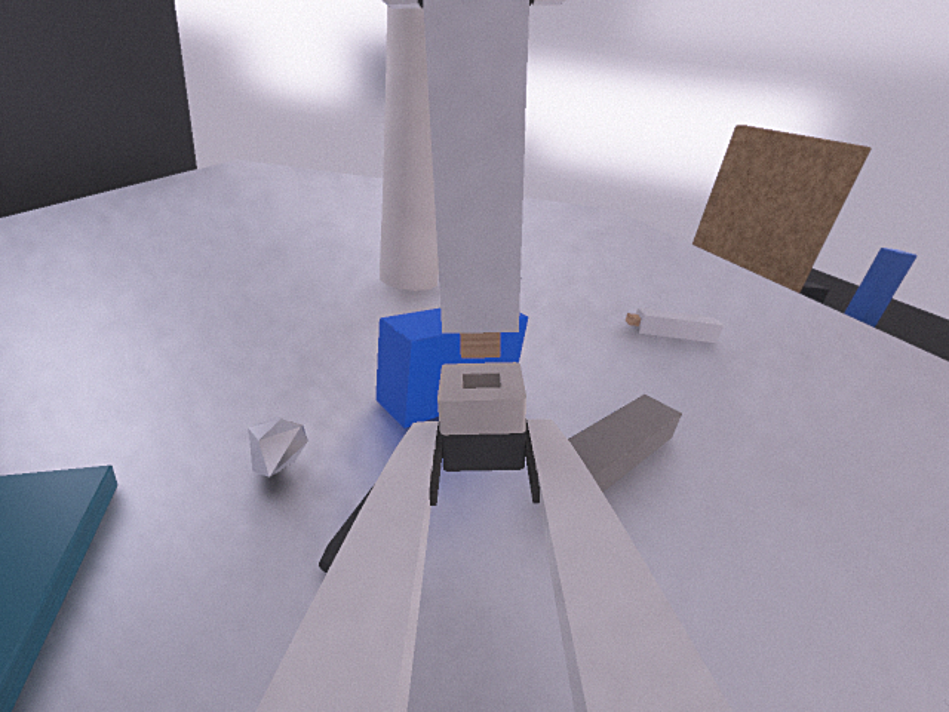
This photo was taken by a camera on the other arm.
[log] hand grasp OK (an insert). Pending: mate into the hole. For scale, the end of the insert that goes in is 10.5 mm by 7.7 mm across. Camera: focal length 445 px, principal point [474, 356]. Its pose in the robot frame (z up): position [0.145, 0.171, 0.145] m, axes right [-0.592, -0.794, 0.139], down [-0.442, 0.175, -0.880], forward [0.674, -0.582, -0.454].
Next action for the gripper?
It's lined up and straight, so slide it straight in.
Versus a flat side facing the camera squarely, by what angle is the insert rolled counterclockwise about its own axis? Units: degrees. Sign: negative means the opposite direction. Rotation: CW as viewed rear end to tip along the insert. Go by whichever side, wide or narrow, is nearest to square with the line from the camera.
0
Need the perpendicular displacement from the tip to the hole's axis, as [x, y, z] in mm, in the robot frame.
[0.0, -0.1, 0.0]
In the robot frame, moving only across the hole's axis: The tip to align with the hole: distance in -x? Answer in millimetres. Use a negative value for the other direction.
0.0
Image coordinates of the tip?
[480, 351]
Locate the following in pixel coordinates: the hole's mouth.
[481, 380]
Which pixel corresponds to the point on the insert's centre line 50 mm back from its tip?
[477, 150]
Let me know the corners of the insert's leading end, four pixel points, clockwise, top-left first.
[462, 345], [498, 345], [499, 357], [461, 358]
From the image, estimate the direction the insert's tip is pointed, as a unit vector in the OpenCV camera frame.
[0.02, 0.88, 0.47]
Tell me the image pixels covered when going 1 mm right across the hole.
3.5
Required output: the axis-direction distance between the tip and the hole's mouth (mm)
9.1 mm
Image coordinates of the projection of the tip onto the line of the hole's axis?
[480, 351]
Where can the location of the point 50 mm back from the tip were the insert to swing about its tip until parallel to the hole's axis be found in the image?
[475, 150]
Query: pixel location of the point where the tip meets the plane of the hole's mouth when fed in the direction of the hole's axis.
[481, 380]
